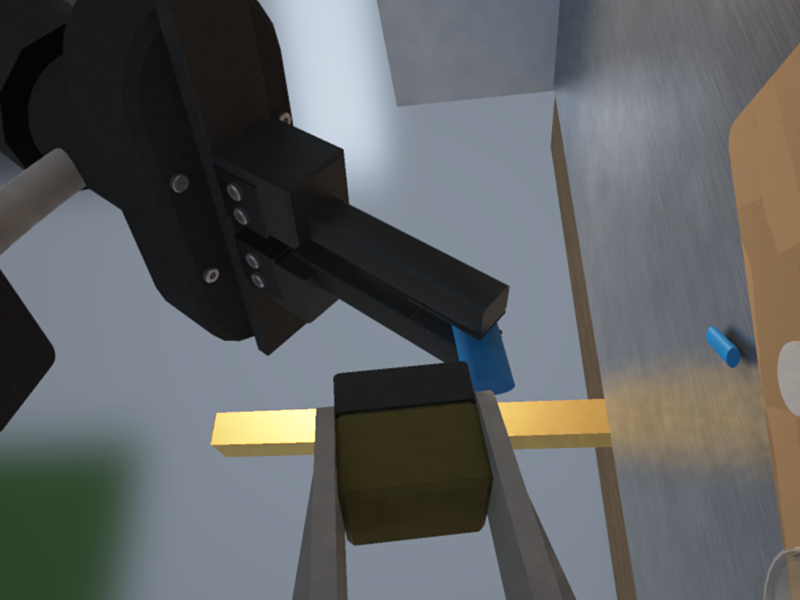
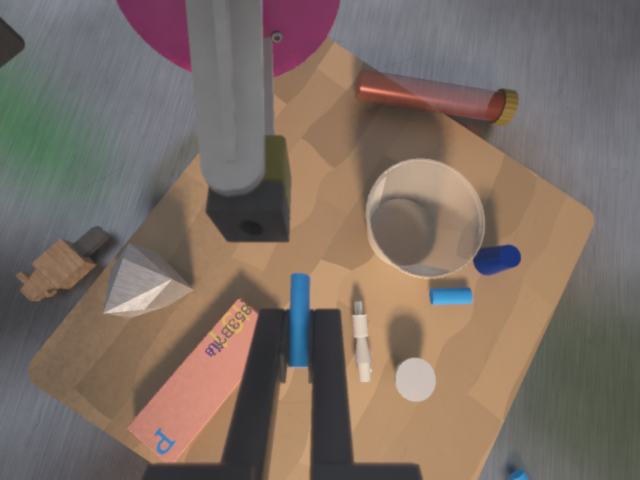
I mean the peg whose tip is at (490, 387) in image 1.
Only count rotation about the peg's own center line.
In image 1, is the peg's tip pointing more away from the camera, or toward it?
Toward
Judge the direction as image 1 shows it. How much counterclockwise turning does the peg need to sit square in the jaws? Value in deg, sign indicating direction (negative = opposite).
6.1
